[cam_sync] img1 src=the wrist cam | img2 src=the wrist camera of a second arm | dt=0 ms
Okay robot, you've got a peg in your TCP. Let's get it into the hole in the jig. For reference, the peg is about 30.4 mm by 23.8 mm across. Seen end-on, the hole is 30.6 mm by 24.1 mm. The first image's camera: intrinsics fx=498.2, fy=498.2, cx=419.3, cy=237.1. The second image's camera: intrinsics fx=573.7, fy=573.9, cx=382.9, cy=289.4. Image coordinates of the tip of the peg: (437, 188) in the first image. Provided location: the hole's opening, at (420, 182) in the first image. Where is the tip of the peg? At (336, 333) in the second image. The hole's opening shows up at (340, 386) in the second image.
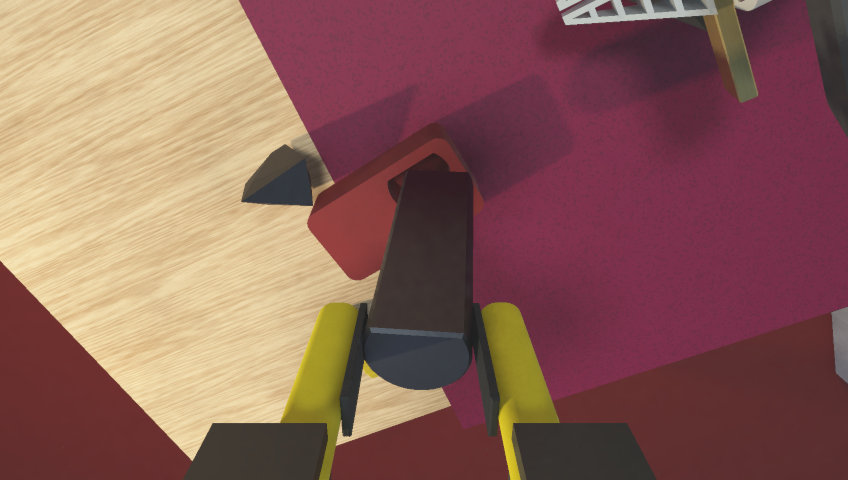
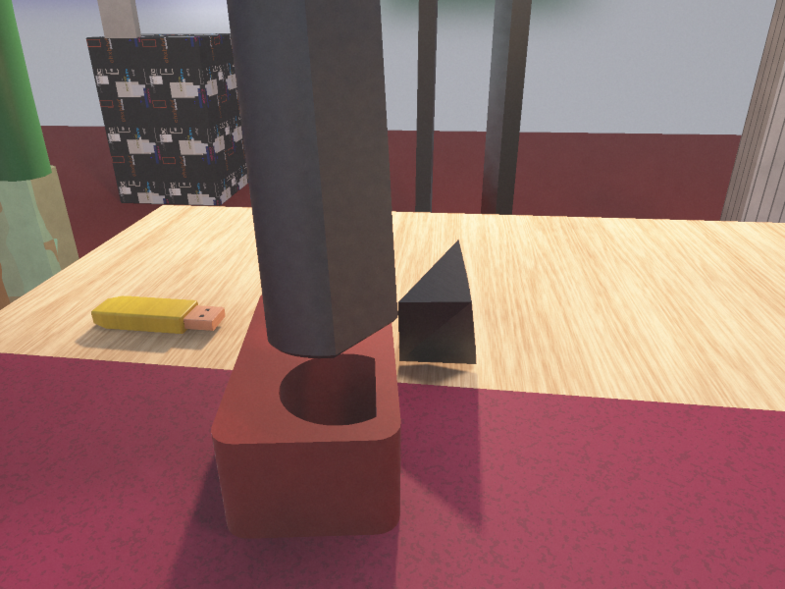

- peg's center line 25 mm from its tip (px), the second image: (327, 222)
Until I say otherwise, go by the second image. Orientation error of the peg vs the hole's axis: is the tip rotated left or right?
right
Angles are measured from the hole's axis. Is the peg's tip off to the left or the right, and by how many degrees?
The right, 2°
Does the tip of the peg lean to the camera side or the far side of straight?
It leans to the camera side, by 10°.
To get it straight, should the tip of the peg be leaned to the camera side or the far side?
Lean it 10° to the far side.
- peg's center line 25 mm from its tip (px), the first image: (433, 219)
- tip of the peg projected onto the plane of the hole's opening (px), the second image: (340, 406)
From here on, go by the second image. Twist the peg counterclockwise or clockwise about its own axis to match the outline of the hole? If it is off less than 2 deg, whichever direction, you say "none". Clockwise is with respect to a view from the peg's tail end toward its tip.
counterclockwise
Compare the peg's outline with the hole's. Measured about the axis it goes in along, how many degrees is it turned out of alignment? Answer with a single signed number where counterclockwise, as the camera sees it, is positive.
-32 degrees
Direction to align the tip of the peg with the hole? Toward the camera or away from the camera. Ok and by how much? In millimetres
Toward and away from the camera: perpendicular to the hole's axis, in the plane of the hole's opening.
8.1 mm away
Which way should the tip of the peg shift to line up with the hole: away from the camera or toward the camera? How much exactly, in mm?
8.1 mm away
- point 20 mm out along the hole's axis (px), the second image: (337, 315)
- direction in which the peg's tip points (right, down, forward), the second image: [0.06, 0.96, 0.27]
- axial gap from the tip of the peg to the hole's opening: 19.7 mm
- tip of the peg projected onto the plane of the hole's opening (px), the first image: (434, 172)
